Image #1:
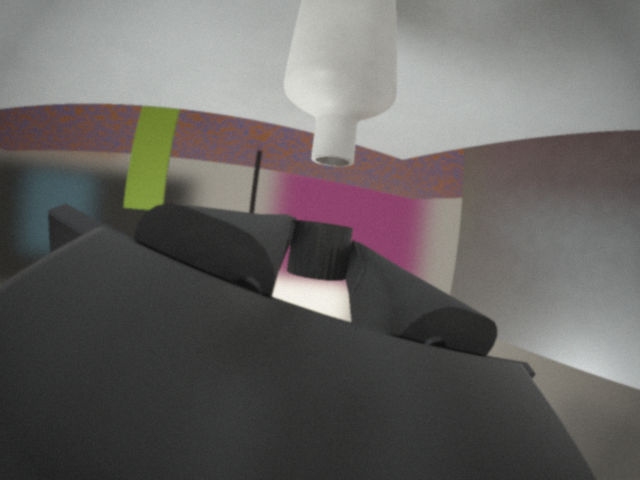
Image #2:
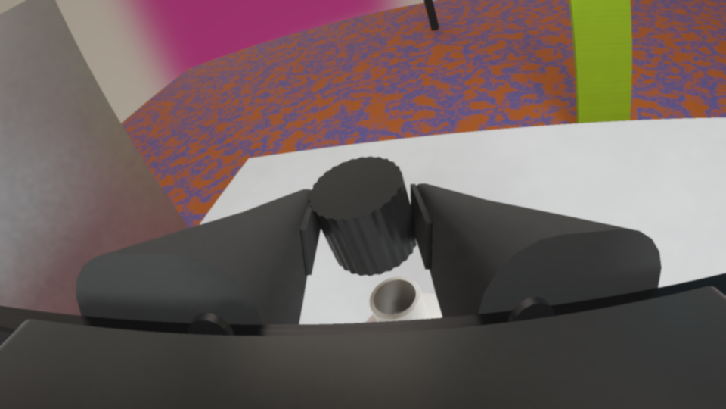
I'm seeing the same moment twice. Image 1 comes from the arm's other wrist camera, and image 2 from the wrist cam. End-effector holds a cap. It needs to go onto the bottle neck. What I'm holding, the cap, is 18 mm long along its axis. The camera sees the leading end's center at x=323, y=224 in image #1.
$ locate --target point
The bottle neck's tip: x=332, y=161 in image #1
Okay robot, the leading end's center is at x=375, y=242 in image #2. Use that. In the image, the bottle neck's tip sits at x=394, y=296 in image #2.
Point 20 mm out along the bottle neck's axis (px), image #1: x=326, y=215
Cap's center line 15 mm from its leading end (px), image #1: x=317, y=265
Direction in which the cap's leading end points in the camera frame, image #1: [0.13, -0.99, -0.02]
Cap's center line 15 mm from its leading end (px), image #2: x=358, y=196
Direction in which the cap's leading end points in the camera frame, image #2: [0.26, 0.73, 0.63]
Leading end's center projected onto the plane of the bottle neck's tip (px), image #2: x=397, y=297
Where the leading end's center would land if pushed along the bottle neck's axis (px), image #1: x=330, y=160

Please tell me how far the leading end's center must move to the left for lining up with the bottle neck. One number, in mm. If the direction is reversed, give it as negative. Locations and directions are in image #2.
0.8

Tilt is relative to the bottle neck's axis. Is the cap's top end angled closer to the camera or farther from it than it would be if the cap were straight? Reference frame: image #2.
It's angled closer to the camera.

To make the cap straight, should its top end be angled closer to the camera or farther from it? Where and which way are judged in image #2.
It should be angled farther from the camera.
